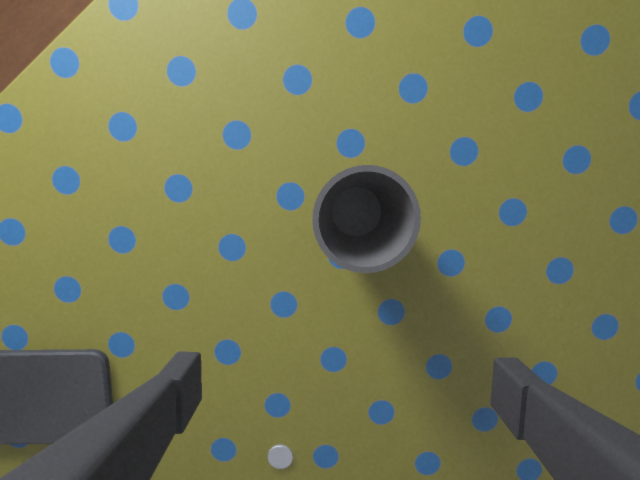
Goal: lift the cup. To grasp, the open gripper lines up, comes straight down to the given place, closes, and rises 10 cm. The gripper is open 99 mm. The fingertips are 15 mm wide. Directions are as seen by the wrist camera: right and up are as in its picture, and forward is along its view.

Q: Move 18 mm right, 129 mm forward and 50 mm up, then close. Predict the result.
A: It's held firmly, and lifts cleanly.

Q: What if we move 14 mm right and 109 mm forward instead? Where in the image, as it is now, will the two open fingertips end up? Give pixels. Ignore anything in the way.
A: (276, 316) and (439, 319)

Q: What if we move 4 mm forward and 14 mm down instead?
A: (205, 412) and (486, 417)

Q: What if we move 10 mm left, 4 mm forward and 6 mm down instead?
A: (176, 389) and (458, 394)

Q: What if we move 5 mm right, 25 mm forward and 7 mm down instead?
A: (232, 372) and (477, 376)
